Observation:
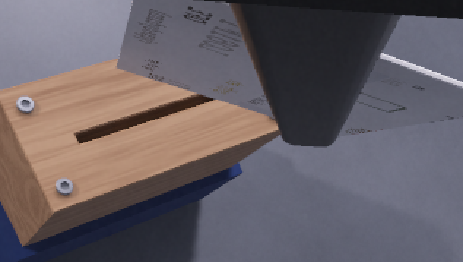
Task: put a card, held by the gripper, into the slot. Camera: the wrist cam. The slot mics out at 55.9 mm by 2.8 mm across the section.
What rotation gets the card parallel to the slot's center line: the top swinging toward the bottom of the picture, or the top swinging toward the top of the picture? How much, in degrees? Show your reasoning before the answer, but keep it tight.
Tip at (231, 102)
30 mm back along its center line: (258, 88)
If it were straight, that would be at (289, 53)
The difference has a component of 38.9 px toward the bottom of the picture
At about 4.71 px/mm, that's 38.9 / 4.71 = 8.3 mm
Its top leans asin(8.3 / 30) = 16° that way, so its tip points toward the top of the picture
Answer: Up, 16°
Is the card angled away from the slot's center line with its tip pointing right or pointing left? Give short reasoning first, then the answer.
Tip at (231, 102)
30 mm back along its center line: (258, 88)
If it were straight, that would be at (289, 53)
The difference has a component of 27.5 px left
At about 4.6 px/mm, that's 27.5 / 4.6 = 6.0 mm
Its top leans asin(6.0 / 30) = 12° that way, so its tip points right
Answer: Right
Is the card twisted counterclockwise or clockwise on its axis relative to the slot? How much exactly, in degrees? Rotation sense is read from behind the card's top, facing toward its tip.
Clockwise, 37°
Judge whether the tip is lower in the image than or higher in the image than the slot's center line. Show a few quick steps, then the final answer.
Tip at (231, 102), slot at (168, 109)
Gap along the axis ≈ 44.5 mm
Pushed straight in, it lands at (171, 154)
Its miss has a component of 43.7 px toward the bottom of the picture
Scale that way ≈ 3.35 px/mm
Offset = 43.7 / 3.35 = 13.0 mm
Answer: Lower
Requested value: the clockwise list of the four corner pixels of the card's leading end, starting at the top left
(123, 66), (331, 131), (330, 135), (122, 70)
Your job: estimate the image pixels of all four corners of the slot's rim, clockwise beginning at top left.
(75, 134), (245, 79), (249, 88), (79, 143)
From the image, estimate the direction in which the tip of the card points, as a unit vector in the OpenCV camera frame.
[-0.30, -0.14, 0.94]
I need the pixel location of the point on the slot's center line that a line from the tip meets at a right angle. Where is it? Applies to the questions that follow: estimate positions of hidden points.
(227, 49)
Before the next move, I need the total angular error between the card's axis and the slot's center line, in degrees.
20°
